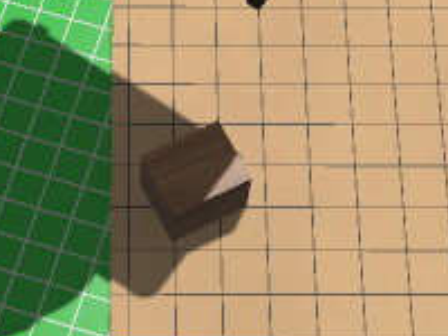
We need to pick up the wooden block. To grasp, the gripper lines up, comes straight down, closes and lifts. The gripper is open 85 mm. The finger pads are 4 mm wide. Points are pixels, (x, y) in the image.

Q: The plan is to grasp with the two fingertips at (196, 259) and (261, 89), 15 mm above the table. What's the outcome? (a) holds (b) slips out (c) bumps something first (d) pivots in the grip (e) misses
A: b
